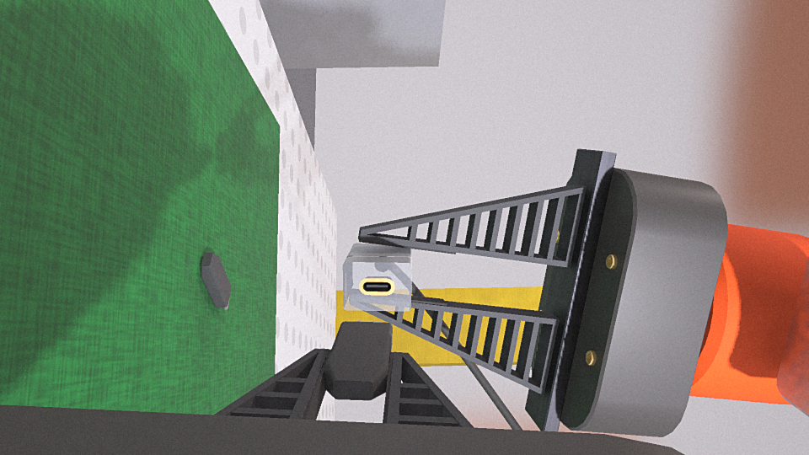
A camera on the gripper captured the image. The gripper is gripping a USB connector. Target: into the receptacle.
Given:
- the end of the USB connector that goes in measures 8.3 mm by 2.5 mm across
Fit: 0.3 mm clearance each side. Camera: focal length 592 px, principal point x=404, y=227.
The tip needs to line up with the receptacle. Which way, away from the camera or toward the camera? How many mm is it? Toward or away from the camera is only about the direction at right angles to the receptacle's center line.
Toward, 4 mm
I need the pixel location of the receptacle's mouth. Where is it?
x=377, y=286
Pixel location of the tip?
x=368, y=325
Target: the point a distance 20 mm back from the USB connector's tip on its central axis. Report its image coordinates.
x=362, y=352
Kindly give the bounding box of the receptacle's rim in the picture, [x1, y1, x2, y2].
[363, 281, 391, 291]
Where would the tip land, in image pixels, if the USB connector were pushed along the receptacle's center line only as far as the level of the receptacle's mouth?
x=374, y=298
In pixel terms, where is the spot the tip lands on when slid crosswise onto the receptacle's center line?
x=371, y=311
